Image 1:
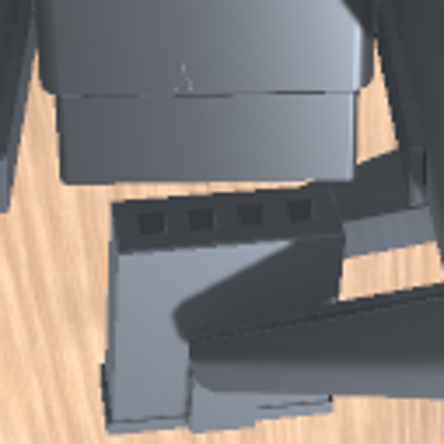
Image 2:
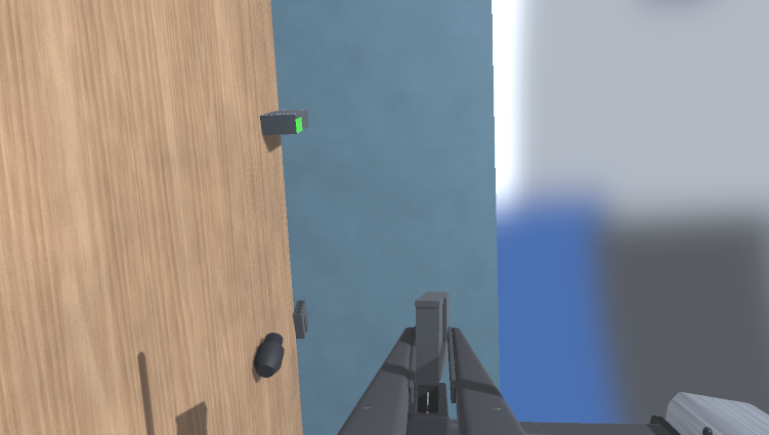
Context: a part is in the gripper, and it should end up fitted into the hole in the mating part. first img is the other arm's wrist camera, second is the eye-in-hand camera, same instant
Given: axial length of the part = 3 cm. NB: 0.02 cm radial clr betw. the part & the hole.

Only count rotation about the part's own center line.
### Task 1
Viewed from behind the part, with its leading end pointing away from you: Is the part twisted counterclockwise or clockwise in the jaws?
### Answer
Clockwise
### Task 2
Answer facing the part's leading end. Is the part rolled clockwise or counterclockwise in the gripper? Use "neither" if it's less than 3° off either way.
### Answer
Counterclockwise
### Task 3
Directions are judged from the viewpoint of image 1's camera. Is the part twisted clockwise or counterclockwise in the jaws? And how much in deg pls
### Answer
Counterclockwise, 8°
